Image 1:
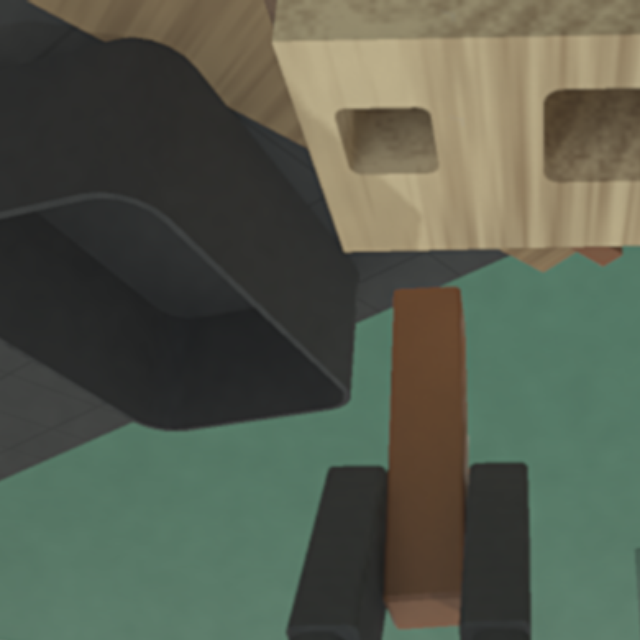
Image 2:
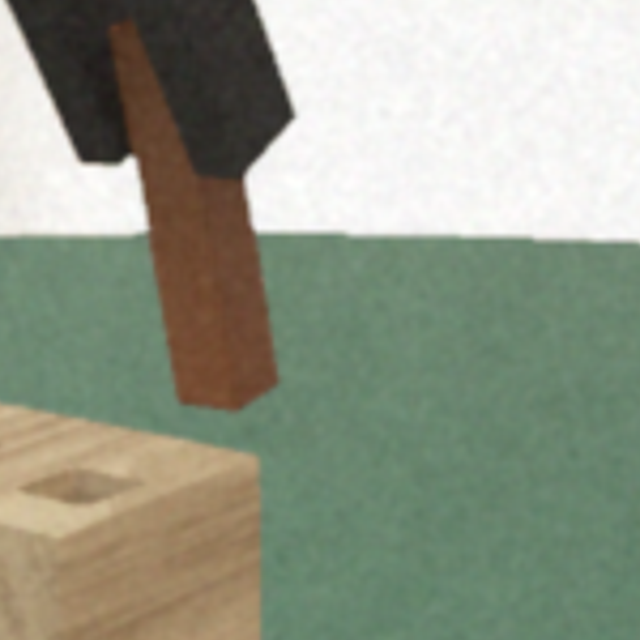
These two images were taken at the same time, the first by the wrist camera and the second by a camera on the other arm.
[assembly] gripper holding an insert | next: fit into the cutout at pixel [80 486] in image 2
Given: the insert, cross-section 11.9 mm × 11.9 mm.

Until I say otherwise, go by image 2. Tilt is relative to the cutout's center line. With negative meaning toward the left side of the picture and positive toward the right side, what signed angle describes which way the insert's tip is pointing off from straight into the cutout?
+8°
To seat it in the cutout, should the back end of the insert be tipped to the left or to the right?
right
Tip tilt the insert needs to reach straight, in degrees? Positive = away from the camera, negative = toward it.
-6°
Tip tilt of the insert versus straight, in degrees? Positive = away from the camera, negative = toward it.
+6°
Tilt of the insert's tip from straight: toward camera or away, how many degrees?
Away, 6°
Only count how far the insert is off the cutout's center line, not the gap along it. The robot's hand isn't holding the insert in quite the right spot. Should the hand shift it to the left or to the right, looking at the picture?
It should shift it to the left.
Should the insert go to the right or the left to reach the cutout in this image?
The left
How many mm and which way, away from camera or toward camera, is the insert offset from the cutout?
30.2 mm away from the camera.
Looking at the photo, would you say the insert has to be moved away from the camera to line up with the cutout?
No
